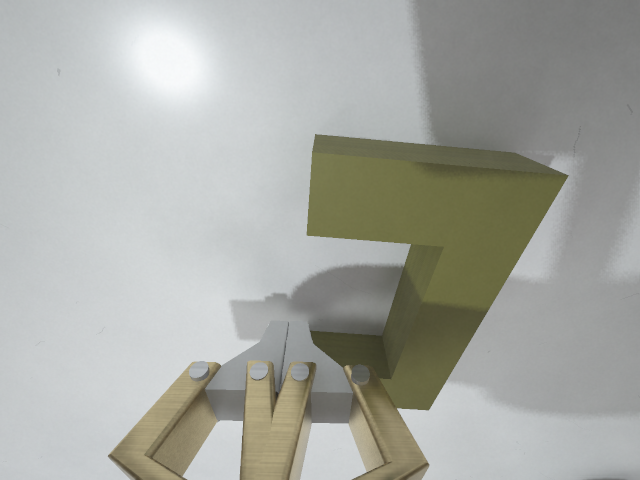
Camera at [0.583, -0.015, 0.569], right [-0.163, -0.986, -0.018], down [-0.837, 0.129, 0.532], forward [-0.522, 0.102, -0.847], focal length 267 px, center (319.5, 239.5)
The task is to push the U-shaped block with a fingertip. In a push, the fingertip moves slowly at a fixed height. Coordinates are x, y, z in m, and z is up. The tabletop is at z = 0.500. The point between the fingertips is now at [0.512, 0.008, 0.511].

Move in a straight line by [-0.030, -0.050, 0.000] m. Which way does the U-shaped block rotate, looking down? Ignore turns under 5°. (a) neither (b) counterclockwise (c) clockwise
b

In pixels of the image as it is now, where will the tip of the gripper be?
[440, 377]
